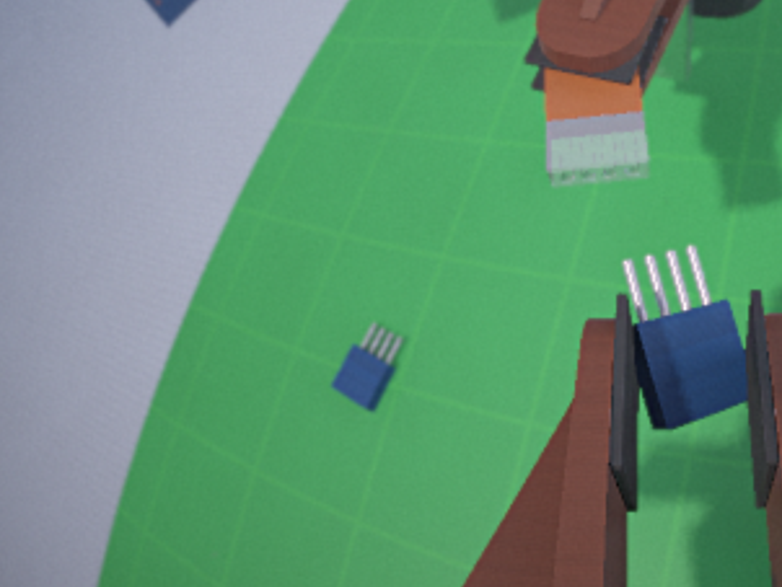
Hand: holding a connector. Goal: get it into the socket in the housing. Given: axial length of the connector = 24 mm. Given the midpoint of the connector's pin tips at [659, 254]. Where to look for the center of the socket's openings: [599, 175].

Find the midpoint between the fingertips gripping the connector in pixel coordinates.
[690, 329]
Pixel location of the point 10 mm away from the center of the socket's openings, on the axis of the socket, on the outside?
[603, 231]
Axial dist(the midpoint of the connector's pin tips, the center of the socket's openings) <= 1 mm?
No
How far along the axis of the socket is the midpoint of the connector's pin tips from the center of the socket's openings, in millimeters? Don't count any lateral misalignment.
17.1 mm
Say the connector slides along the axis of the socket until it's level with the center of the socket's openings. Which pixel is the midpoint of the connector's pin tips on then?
[647, 152]
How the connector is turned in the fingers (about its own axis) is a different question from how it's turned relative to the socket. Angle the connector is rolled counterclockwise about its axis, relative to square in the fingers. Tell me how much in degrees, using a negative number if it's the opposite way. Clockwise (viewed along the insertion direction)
-32
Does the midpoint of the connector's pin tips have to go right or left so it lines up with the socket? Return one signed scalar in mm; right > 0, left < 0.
-7.7
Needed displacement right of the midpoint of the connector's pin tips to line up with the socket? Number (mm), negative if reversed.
-7.7
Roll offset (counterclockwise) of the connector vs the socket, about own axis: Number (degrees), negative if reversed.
-28
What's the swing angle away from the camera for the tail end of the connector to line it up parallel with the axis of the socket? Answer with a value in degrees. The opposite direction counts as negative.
-18
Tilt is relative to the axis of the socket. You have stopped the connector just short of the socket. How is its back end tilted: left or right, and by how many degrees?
Right, 9°
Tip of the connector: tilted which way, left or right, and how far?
9° to the left
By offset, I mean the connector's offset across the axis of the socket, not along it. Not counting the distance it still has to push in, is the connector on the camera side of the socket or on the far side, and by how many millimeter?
On the camera side, 5.6 mm.
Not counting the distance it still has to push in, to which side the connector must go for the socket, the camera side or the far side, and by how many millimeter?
To the far side, 5.6 mm.
